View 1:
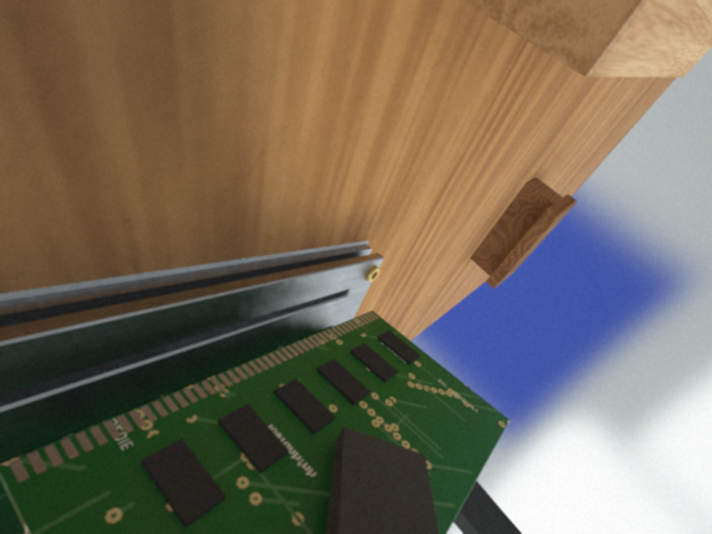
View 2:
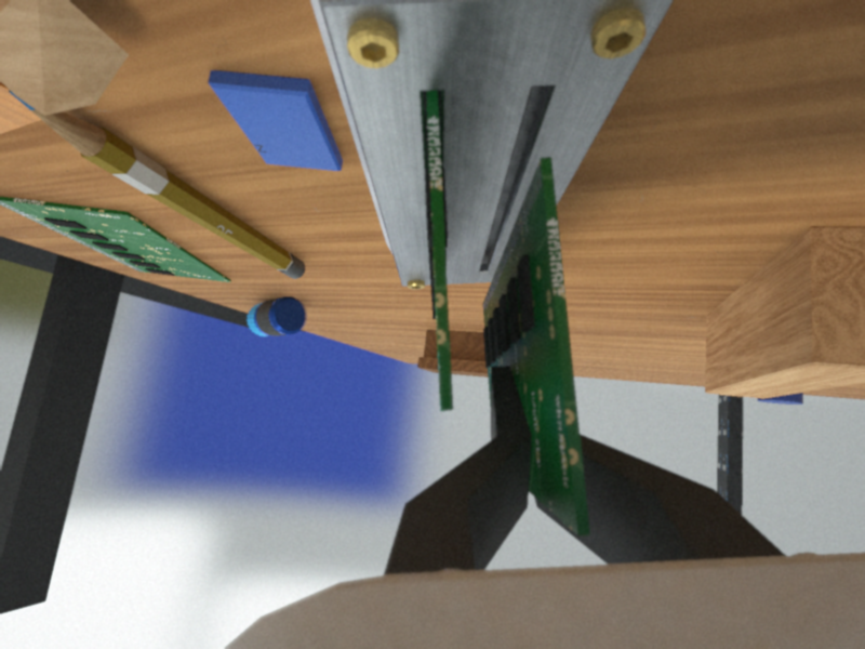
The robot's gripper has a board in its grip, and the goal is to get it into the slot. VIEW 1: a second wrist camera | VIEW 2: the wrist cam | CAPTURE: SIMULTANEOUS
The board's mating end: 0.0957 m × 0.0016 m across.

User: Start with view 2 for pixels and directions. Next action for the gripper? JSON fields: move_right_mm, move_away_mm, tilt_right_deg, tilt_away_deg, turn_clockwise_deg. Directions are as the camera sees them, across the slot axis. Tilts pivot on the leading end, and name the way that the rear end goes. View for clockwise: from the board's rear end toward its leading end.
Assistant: {"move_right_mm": 0.3, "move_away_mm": -0.3, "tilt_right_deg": 0, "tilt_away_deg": 0, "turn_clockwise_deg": 0}
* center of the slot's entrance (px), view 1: [234, 329]
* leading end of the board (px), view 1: [262, 357]
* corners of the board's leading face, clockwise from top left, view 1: [19, 455], [368, 311], [366, 315], [19, 462]
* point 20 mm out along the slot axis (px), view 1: [287, 384]
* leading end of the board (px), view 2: [503, 258]
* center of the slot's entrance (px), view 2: [501, 216]
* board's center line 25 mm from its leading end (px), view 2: [511, 361]
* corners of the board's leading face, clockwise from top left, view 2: [537, 165], [547, 164], [488, 301], [483, 301]
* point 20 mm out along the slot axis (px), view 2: [507, 296]
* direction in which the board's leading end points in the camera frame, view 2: [-0.05, -0.98, 0.18]
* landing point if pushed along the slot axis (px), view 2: [500, 217]
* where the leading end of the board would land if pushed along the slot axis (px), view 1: [234, 329]
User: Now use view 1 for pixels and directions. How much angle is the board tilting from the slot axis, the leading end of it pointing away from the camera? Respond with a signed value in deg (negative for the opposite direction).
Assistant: 0
